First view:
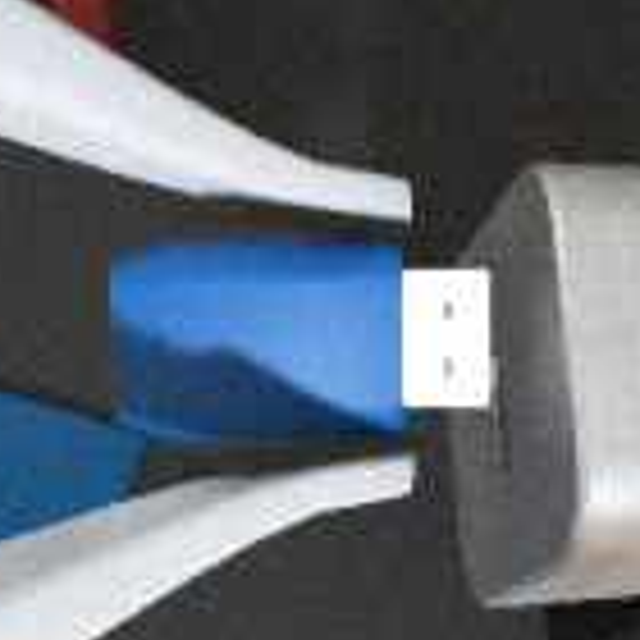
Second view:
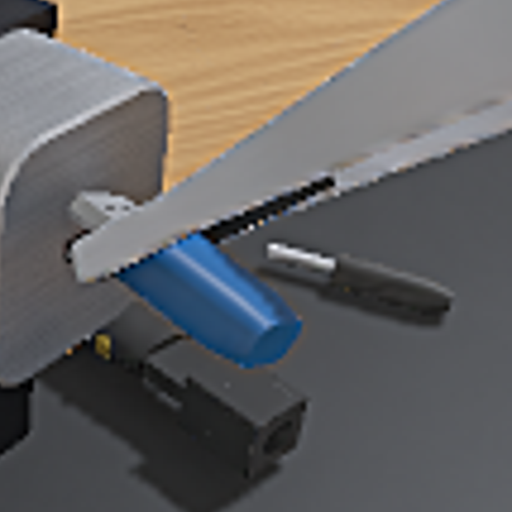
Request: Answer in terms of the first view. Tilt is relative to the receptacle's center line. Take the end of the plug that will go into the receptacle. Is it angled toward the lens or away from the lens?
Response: Toward the lens
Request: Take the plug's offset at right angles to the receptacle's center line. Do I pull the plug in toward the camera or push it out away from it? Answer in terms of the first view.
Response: Push it out away from the camera, 8.8 mm.
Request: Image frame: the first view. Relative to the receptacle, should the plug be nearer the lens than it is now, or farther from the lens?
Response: Farther
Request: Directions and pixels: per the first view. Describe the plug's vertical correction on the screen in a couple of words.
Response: Move it down
